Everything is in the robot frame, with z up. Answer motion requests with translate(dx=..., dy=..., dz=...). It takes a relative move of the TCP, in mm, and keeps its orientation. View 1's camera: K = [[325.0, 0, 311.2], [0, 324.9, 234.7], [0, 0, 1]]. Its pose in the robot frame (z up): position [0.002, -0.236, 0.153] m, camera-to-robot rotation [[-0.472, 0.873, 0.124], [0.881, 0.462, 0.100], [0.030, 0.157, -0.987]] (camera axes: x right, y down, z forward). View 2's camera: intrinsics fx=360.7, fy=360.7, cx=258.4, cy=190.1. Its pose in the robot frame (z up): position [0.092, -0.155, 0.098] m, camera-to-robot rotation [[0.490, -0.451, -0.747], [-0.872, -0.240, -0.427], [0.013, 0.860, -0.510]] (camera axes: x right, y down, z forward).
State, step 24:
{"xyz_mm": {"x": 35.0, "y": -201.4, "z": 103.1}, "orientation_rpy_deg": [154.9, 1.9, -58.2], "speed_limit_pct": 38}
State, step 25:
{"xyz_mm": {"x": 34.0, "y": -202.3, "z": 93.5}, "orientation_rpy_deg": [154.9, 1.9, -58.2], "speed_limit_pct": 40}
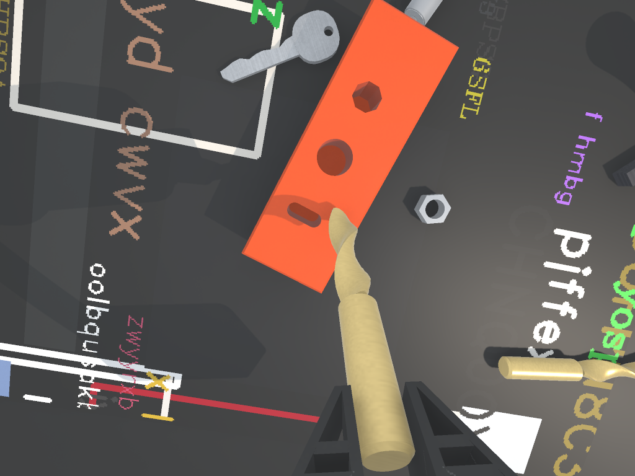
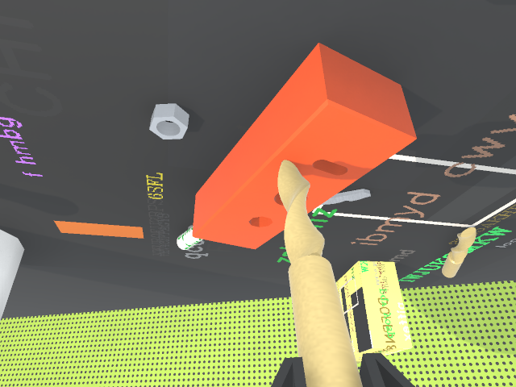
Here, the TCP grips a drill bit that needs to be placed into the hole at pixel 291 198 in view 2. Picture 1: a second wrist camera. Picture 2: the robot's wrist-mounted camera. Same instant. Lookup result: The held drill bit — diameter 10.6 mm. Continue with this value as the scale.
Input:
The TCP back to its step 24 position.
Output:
translate(dx=1.0, dy=0.9, dz=9.6)
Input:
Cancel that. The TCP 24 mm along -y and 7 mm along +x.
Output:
translate(dx=7.0, dy=-24.0, dz=0.0)
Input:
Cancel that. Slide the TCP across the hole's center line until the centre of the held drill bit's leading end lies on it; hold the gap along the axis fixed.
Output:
translate(dx=-19.2, dy=-12.9, dz=0.0)
